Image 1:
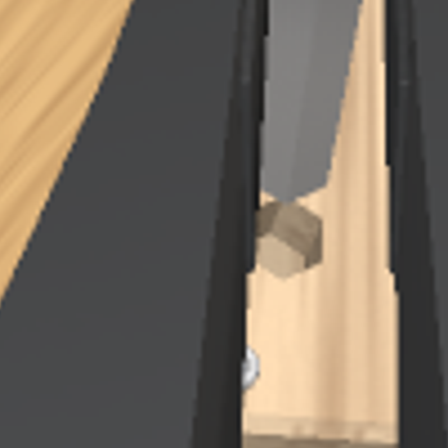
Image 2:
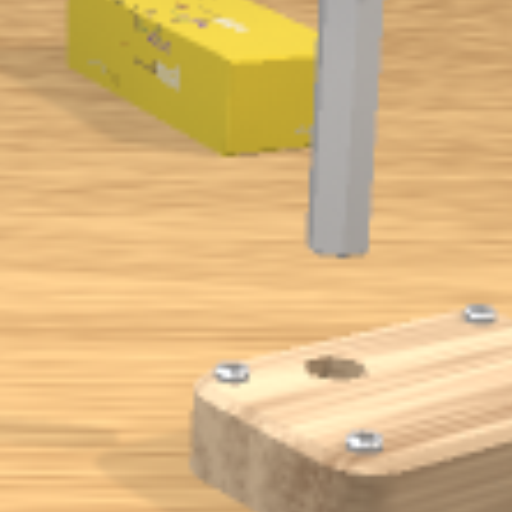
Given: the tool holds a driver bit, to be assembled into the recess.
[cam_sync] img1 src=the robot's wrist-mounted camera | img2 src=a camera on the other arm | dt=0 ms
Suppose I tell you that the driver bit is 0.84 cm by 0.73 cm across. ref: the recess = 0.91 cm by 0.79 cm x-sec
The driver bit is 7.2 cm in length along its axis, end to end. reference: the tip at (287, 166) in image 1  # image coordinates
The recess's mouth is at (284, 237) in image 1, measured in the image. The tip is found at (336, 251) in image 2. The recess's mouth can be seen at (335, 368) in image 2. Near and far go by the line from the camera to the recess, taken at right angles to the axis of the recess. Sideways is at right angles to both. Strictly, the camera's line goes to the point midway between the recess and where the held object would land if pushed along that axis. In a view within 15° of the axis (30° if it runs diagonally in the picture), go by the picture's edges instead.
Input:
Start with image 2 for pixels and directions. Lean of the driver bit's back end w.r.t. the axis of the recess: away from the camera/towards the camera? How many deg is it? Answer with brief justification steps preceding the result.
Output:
If it were straight, the driver bit would be seen about 72° from end-on
It's seen about 78° from end-on
Its back end leans 78 - 72 = 6° away from the camera, so its tip points towards the camera
Answer: 6 deg away

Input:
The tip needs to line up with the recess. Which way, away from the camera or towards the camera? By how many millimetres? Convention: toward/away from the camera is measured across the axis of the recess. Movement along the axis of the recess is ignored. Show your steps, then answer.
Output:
Image 2: tip at (336, 251), recess at (335, 368)
Image 1: tip at (287, 166), recess at (284, 237)
Let g be the gap along the axis, d the offset away from image 2's camera, and s the offset to the right in image 2
s ≈ -1.1 mm
In image 2 it looks 14.8 mm out along the axis: 0.93 g + 0.36 d = 14.8
In image 1 it looks -2.3 mm across the axis (right is positive): -0.93 d + 0.36 s = -2.3
Solving: g = 15.1 mm, d = 2.0 mm
Answer: 2.0 mm towards
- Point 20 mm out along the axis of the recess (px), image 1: (321, 151)
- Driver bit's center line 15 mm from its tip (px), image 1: (299, 81)
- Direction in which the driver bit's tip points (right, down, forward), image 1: [-0.09, 0.57, 0.82]
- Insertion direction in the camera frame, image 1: [-0.18, 0.51, 0.84]
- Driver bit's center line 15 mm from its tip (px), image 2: (343, 133)
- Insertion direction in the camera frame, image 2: [-0.05, 0.87, 0.50]
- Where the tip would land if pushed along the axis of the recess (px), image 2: (328, 362)
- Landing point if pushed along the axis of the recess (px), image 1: (261, 229)
